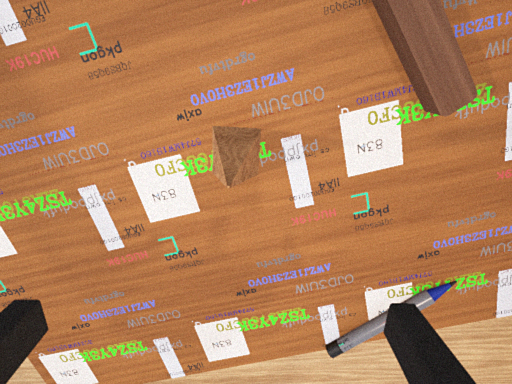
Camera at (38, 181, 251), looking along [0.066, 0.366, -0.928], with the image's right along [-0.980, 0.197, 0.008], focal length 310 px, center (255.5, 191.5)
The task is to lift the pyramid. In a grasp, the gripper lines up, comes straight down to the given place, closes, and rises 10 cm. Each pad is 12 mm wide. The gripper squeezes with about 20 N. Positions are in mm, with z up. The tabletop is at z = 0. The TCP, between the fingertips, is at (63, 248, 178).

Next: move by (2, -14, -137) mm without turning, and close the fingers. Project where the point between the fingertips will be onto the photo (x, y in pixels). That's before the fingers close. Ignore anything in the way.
(230, 156)

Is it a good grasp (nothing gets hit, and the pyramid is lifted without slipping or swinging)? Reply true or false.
true
